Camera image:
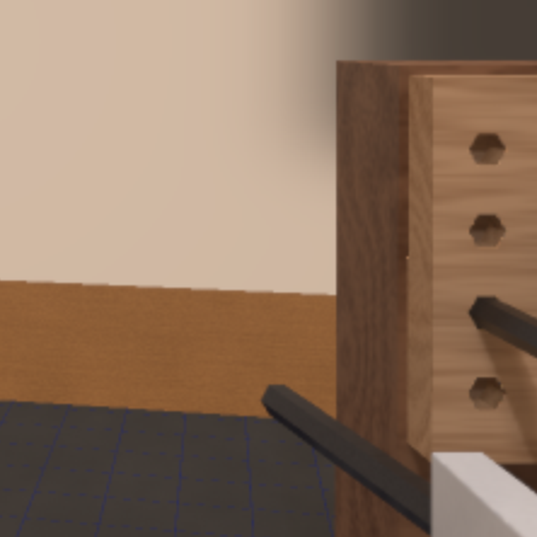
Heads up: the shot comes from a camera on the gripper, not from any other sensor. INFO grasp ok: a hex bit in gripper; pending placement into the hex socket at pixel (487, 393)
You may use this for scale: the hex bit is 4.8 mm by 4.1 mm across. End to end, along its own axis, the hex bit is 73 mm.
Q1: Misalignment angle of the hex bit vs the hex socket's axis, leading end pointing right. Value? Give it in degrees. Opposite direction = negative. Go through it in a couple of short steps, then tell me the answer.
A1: Leading end at (275, 398)
30 mm back along its center line: (381, 474)
If it were straight, that would be at (343, 472)
The difference has a component of 38.9 px right
At about 8.37 px/mm, that's 38.9 / 8.37 = 4.6 mm
Its tail end leans asin(4.6 / 30) = 9° that way, so its leading end points left
Final answer: -9

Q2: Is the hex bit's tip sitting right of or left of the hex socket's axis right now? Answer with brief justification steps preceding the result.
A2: Leading end at (275, 398), hex socket at (487, 393)
Gap along the axis ≈ 2.8 mm
Pushed straight in, it lands at (270, 393)
Its miss has a component of 216.8 px left
Scale that way ≈ 6.88 px/mm
Offset = 216.8 / 6.88 = 31.5 mm
Final answer: left
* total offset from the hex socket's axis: 31.5 mm
